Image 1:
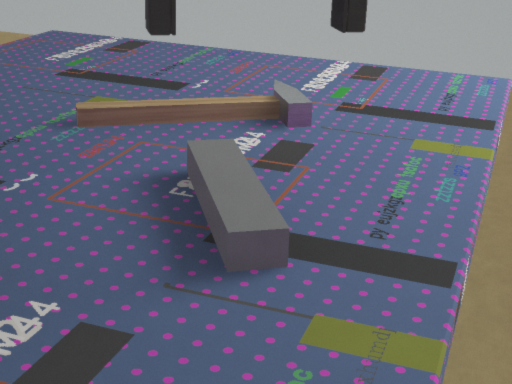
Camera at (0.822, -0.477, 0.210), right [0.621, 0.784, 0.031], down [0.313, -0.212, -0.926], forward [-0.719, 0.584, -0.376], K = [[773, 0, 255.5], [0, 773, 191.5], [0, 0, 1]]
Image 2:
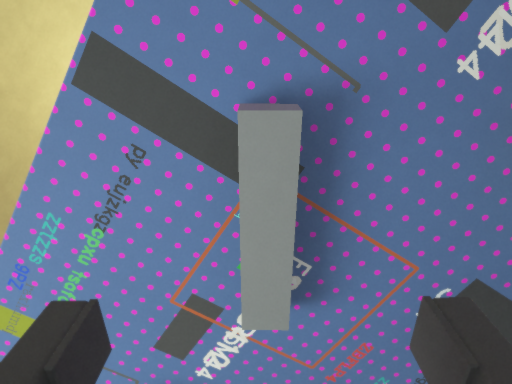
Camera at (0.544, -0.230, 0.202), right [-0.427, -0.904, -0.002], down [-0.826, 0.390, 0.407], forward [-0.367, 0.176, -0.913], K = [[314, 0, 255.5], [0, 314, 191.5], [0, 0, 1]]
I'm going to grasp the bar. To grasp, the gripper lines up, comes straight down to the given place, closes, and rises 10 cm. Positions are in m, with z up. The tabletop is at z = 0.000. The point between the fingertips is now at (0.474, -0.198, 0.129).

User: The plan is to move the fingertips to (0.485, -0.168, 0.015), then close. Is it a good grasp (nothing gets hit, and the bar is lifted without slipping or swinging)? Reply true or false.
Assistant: false

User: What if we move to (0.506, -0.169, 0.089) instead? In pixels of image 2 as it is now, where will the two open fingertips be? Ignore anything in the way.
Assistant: (43, 216) and (279, 213)

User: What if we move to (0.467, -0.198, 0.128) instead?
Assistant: (120, 337) and (418, 335)
